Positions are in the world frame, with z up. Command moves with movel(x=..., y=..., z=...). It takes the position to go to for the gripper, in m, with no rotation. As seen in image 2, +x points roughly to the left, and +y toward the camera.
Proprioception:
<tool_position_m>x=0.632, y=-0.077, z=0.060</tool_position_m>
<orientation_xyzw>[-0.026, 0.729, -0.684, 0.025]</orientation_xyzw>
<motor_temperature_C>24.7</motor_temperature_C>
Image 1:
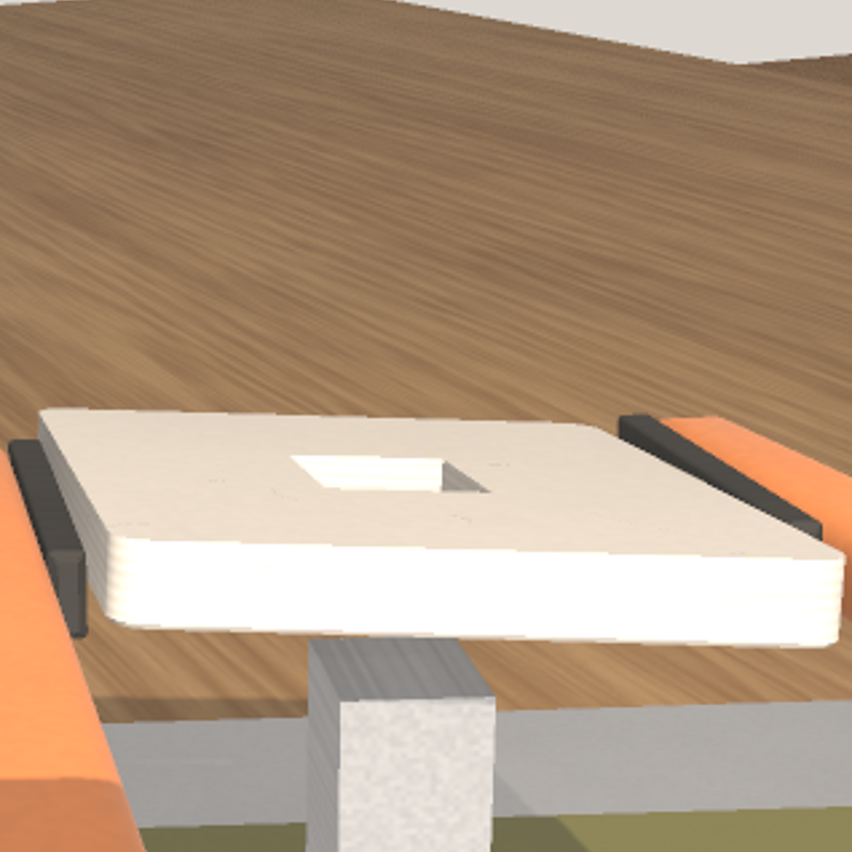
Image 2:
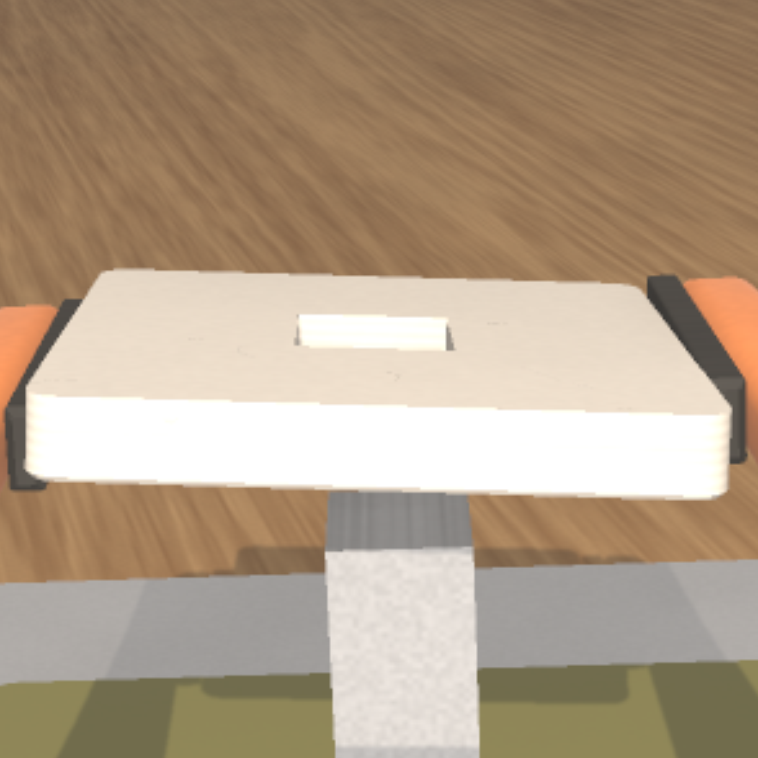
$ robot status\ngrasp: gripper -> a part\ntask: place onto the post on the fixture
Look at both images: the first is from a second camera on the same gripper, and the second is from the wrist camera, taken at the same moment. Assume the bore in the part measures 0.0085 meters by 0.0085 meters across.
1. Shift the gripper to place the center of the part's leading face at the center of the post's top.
movel(x=0.631, y=-0.078, z=0.053)

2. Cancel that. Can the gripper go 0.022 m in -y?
movel(x=0.632, y=-0.099, z=0.060)
